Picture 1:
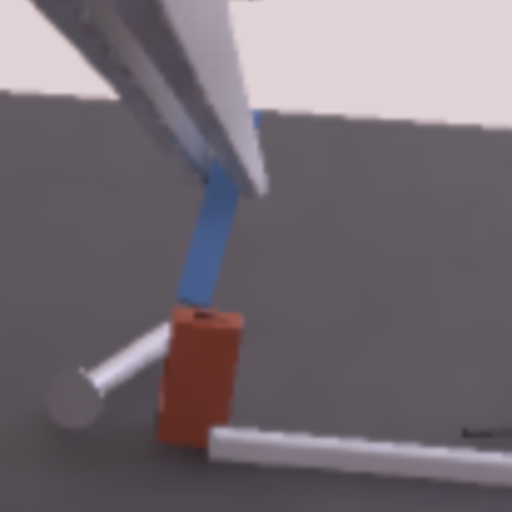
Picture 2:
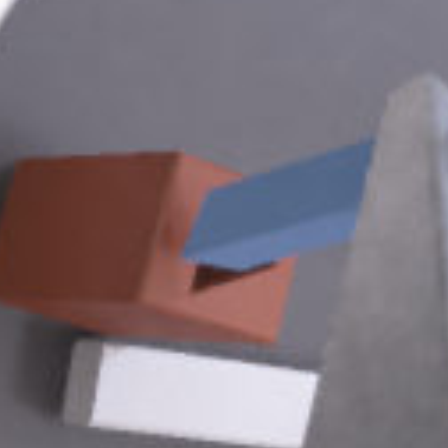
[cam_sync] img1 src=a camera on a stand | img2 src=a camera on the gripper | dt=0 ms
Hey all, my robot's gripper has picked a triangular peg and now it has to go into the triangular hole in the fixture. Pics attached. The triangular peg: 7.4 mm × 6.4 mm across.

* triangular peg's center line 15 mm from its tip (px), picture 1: (208, 235)
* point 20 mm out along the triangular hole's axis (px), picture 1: (219, 224)
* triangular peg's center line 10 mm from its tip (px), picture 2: (297, 213)
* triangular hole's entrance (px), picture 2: (229, 249)
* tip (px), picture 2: (206, 240)

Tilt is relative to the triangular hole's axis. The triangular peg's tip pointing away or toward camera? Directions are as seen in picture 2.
toward

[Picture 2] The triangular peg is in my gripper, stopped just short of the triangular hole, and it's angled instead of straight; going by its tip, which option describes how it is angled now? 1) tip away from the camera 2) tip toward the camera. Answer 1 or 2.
2

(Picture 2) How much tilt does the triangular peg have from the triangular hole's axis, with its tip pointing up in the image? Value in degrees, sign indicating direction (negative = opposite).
-13

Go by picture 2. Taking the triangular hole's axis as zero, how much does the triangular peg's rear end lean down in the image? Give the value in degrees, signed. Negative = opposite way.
-13
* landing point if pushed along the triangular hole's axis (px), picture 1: (188, 314)
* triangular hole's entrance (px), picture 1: (206, 316)

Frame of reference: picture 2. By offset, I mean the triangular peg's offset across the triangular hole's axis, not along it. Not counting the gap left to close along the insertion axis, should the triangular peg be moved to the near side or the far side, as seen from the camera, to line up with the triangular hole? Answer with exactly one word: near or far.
far
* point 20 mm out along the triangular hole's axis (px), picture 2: (377, 250)

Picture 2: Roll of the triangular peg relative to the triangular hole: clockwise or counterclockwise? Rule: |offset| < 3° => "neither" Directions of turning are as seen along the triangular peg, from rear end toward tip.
clockwise
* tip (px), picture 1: (189, 303)
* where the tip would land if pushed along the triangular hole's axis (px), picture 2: (190, 240)
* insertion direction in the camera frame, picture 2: [-0.68, 0.12, 0.72]

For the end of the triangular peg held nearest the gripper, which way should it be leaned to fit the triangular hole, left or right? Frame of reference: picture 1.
left
